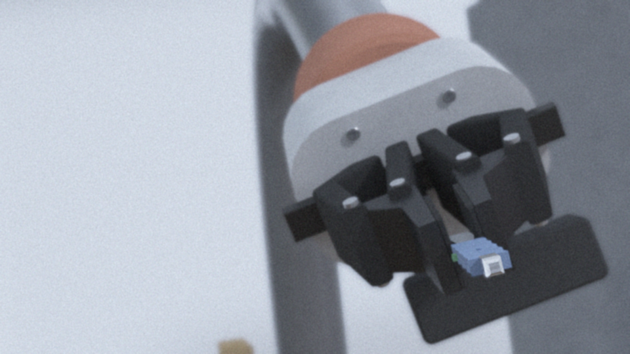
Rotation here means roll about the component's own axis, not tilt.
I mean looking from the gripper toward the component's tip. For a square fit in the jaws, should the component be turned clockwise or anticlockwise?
clockwise
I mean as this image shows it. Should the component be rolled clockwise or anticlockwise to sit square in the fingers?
anticlockwise
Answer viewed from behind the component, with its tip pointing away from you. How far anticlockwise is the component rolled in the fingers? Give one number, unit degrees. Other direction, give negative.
8
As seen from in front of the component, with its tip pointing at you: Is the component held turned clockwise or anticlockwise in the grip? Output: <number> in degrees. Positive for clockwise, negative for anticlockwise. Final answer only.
8
